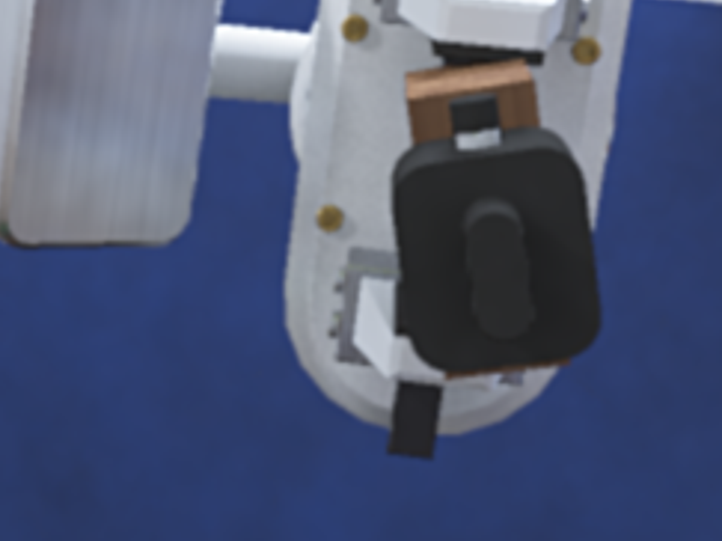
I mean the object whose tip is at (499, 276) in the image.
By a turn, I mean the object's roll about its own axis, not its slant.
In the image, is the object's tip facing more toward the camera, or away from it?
Toward
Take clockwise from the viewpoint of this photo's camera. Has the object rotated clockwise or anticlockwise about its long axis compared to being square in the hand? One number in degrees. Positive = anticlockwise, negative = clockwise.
15
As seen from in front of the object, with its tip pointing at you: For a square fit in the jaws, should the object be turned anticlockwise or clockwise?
Clockwise
